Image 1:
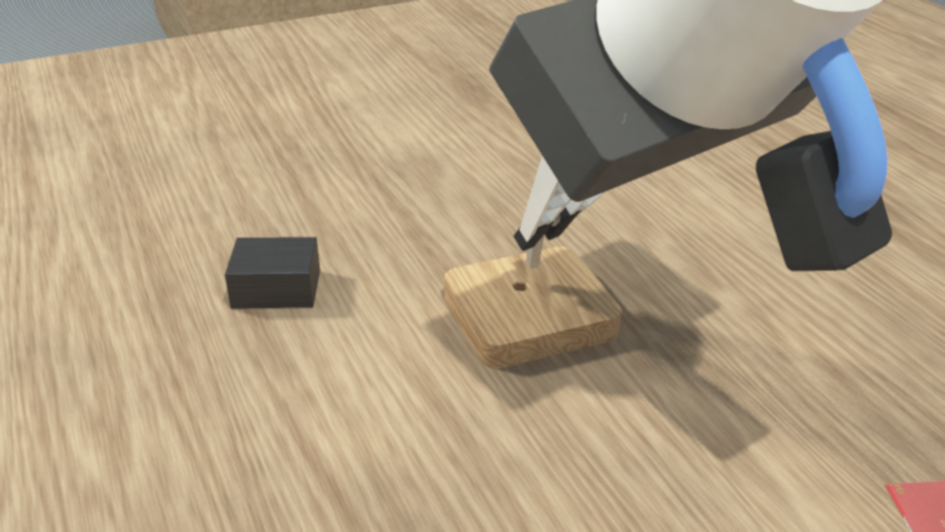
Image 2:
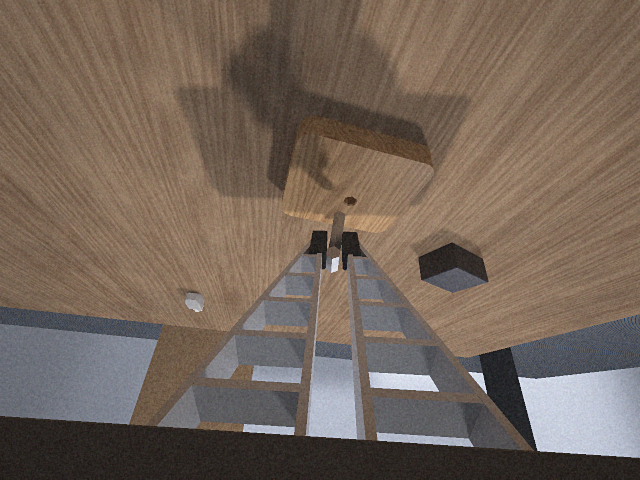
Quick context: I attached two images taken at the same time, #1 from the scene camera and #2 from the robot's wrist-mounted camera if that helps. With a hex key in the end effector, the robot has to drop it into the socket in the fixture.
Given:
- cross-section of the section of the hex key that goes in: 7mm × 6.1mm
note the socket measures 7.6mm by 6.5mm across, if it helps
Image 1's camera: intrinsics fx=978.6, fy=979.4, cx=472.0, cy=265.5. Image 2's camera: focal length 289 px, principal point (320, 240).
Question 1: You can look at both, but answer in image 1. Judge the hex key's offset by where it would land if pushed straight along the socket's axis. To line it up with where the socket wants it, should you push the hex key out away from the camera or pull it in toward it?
Pull in
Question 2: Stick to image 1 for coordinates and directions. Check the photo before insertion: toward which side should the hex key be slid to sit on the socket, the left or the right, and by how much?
The left, 5.1 mm
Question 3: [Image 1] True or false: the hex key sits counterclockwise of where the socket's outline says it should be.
True.
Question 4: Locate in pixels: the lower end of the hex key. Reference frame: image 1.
(532, 265)
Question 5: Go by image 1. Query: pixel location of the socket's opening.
(520, 286)
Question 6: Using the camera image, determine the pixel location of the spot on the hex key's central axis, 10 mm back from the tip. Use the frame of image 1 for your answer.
(534, 247)
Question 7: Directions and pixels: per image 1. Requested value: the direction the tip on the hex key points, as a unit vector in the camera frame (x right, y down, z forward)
[-0.09, 0.84, 0.53]
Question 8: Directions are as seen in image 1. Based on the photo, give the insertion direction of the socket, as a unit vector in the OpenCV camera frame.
[0.00, 0.83, 0.56]
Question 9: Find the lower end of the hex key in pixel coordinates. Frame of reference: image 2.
(339, 214)
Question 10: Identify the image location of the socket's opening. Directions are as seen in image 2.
(350, 201)
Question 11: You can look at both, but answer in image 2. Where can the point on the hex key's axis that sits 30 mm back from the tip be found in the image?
(332, 261)
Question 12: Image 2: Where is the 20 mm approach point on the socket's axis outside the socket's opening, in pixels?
(349, 230)
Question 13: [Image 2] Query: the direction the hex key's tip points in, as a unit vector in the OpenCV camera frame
[0.16, -0.83, 0.53]
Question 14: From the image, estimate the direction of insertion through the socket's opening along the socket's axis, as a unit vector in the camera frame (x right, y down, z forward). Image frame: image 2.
[0.07, -0.85, 0.52]
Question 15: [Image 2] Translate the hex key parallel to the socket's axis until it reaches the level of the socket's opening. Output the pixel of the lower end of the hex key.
(340, 199)
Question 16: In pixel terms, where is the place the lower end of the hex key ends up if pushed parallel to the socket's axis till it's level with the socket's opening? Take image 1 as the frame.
(531, 283)
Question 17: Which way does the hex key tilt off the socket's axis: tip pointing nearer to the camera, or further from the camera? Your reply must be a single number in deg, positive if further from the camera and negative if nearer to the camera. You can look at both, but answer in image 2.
2
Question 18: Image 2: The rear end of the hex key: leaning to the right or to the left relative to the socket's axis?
Left
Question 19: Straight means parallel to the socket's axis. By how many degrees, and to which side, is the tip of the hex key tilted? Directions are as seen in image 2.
5° to the right
